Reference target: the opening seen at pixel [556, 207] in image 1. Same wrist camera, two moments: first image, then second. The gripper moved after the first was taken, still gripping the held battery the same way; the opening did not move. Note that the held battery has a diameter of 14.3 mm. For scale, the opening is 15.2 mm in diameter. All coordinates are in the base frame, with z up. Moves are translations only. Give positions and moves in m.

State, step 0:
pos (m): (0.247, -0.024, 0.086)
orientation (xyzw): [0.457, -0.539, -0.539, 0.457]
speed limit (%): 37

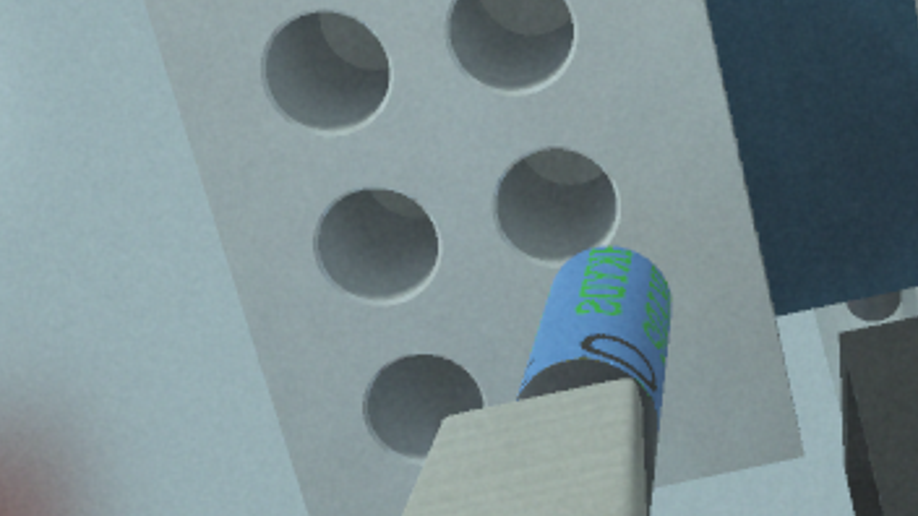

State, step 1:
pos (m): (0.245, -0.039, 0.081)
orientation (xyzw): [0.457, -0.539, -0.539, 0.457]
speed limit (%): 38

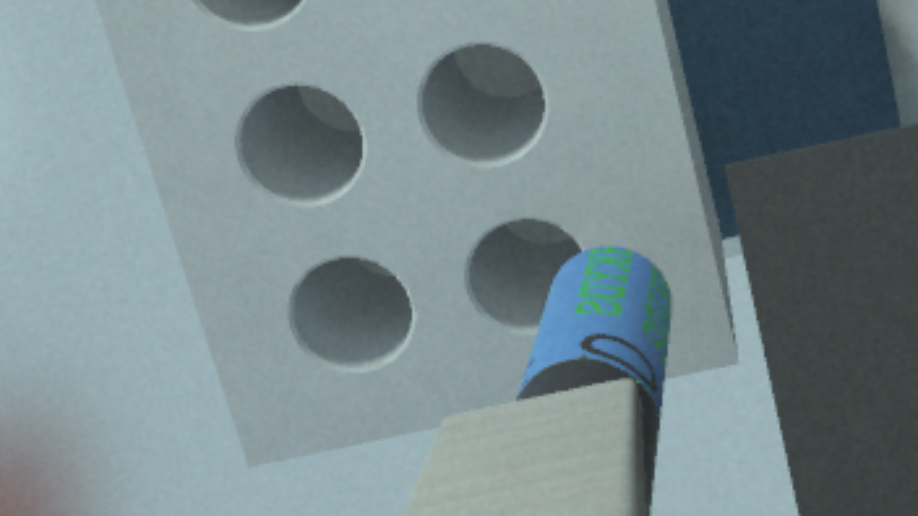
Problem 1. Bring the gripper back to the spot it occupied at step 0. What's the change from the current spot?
(0.002, 0.015, 0.005)
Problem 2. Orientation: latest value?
[0.457, -0.539, -0.539, 0.457]
